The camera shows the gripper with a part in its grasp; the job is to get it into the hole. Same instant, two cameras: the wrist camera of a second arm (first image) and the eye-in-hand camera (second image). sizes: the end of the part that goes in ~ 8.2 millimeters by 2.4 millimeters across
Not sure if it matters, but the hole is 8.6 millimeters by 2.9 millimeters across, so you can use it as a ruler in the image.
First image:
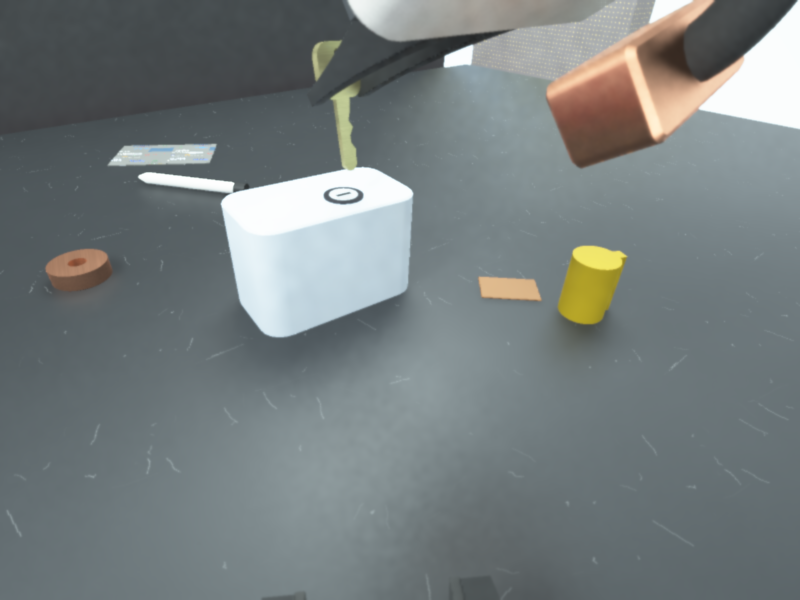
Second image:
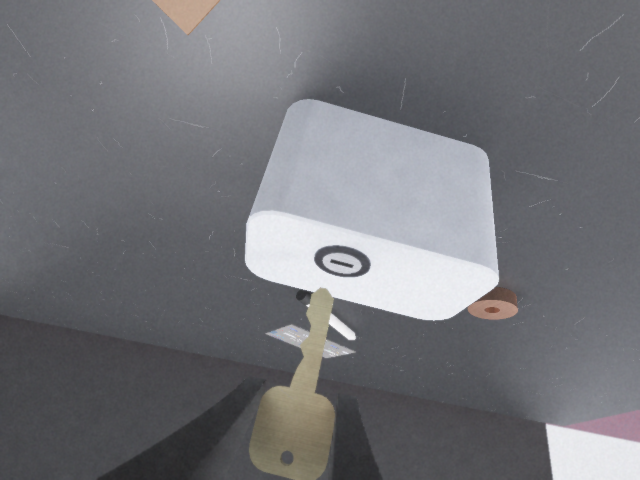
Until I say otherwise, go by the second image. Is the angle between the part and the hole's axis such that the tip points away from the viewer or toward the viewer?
Toward

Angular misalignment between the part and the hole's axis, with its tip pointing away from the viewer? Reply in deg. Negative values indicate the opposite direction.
-12

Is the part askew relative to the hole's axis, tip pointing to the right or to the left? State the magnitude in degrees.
Right, 1°

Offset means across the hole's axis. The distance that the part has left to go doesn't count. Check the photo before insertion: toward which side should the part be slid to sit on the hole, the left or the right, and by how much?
The right, 4.7 mm

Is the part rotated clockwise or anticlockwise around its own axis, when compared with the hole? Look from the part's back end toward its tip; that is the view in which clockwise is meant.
Anticlockwise

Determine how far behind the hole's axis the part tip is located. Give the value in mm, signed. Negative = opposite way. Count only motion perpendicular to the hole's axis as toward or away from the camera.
-0.6

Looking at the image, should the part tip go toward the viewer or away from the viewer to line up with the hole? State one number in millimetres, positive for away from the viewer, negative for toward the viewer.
0.6

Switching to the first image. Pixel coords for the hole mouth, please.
[343, 194]

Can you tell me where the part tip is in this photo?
[351, 170]

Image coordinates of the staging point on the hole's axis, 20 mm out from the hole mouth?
[342, 155]

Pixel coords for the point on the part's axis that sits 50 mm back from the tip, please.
[336, 59]

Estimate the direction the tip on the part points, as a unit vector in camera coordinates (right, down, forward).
[0.09, 0.90, 0.43]

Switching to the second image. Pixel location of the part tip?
[323, 288]

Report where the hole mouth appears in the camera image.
[341, 263]

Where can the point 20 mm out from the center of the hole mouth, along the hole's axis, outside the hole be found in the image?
[332, 314]

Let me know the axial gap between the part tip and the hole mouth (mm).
11.5 mm

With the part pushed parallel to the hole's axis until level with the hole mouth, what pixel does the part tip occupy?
[329, 260]

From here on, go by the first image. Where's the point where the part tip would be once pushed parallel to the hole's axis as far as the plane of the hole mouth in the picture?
[351, 192]

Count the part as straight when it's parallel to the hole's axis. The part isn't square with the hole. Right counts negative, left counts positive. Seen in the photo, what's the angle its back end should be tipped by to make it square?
-6°

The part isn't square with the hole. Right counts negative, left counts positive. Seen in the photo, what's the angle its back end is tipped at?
6°
